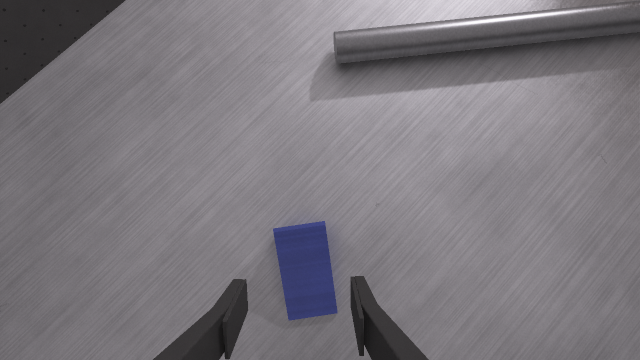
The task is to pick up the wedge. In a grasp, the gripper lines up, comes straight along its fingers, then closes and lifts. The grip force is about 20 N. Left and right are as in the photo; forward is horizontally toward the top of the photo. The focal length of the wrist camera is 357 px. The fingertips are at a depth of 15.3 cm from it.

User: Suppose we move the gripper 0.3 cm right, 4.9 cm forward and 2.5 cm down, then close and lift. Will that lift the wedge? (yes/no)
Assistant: no
